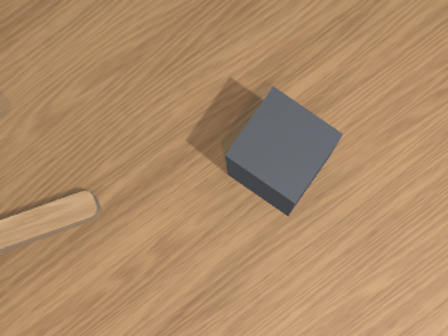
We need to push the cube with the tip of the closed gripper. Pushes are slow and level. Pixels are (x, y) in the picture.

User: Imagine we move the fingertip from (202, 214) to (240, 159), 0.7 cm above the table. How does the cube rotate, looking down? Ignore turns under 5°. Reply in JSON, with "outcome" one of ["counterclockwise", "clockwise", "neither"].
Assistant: {"outcome": "clockwise"}
